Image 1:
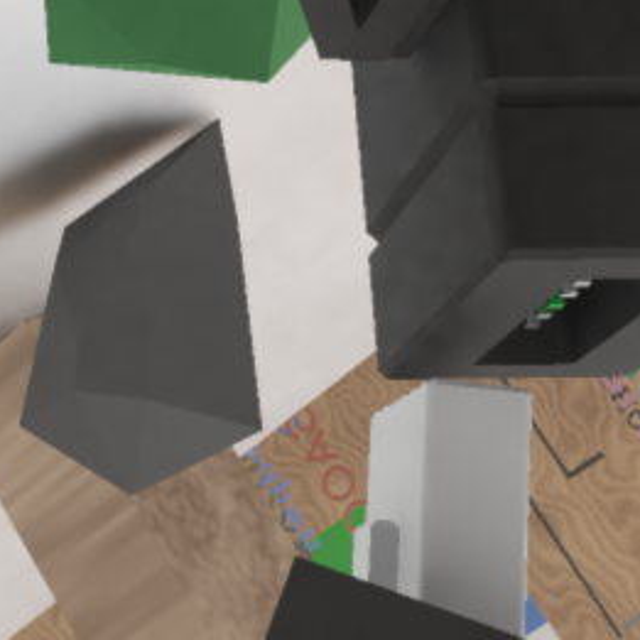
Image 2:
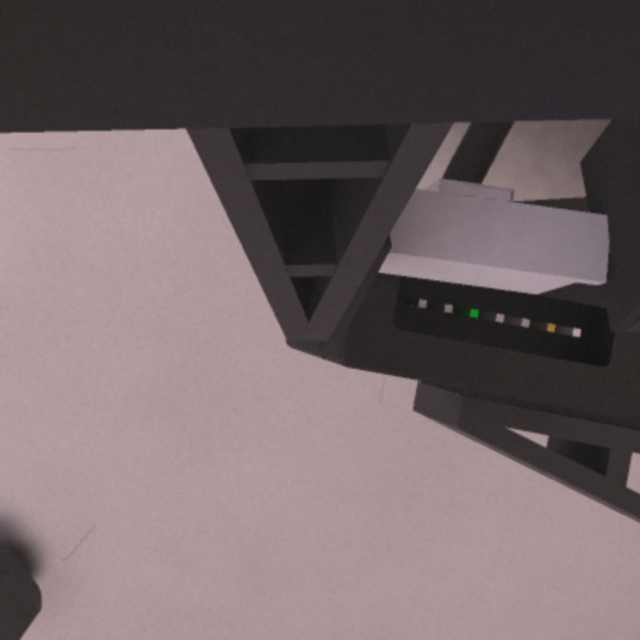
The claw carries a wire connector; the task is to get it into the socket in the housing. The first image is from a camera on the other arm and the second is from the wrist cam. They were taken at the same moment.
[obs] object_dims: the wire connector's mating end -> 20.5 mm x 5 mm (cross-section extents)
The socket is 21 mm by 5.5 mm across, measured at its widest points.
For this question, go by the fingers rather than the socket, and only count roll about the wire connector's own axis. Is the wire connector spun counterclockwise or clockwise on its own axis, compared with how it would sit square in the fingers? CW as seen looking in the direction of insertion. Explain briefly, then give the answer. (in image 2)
Across its leading end, its midline runs from [427, 279] to [432, 225]
Square in the fingers, that would run from [432, 279] to [428, 225]
So it's rolled about 9° clockwise
Answer: clockwise

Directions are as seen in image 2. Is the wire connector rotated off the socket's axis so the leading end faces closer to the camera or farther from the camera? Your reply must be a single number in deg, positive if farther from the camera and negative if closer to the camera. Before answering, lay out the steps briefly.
Leading end at [430, 252]
10 mm back along its center line: [459, 237]
If it were straight, that would be at [467, 253]
The difference has a component of 8.6 px closer to the camera
At about 11.64 px/mm, that's 8.6 / 11.64 = 0.7 mm
Its rear end leans asin(0.7 / 10) = 4° that way, so its leading end points farther from the camera
Answer: 4

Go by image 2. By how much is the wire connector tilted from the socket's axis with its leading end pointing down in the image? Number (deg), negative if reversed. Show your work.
Leading end at [430, 252]
10 mm back along its center line: [459, 237]
If it were straight, that would be at [467, 253]
The difference has a component of 15.0 px up in the image
At about 11.9 px/mm, that's 15.0 / 11.9 = 1.3 mm
Its rear end leans asin(1.3 / 10) = 7° that way, so its leading end points down in the image
Answer: 7

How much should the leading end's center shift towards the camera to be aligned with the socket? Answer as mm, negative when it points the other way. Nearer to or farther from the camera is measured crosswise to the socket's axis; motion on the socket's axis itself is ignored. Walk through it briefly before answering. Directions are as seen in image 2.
Image 2: leading end at [430, 252], socket at [505, 319]
Image 1: leading end at [445, 401], socket at [572, 325]
Let g be the gap along the axis, d the offset away from image 2's camera, and s the offset downward in image 2
s ≈ -5.4 mm
In image 2 it looks -7.3 mm out along the axis: 0.35 g + 0.93 d + 0.05 s = -7.3
In image 1 it looks 3.5 mm out along the axis: 0.98 g - 0.19 d + 0.03 s = 3.5
Solving: g = 2.1 mm, d = -8.4 mm
Answer: -8.4

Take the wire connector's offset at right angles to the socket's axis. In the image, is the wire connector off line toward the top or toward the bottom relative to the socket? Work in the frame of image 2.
Toward the top

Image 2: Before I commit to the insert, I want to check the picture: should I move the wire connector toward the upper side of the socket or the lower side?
Move it toward the lower side in the picture.

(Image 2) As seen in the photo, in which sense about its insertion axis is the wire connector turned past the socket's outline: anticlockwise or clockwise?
anticlockwise

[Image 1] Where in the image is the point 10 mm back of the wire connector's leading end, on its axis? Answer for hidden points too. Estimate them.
[437, 599]

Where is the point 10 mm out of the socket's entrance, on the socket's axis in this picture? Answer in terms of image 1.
[597, 534]

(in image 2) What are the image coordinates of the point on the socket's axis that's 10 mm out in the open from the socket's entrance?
[548, 325]

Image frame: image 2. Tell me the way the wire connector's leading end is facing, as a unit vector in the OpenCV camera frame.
[-0.02, 0.17, 0.99]

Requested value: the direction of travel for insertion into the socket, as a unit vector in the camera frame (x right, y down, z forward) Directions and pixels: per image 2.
[-0.08, 0.04, 1.00]

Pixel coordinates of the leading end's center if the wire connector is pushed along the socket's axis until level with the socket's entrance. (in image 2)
[423, 252]

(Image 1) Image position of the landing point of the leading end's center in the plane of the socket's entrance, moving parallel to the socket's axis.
[441, 360]

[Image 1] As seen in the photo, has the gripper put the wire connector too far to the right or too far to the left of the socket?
It has put it too far to the left.

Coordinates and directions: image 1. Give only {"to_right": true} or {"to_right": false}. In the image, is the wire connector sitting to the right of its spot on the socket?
{"to_right": false}

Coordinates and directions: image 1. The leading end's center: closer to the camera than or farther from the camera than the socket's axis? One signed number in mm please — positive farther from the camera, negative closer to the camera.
7.4

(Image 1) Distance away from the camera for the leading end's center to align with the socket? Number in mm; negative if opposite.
-7.4
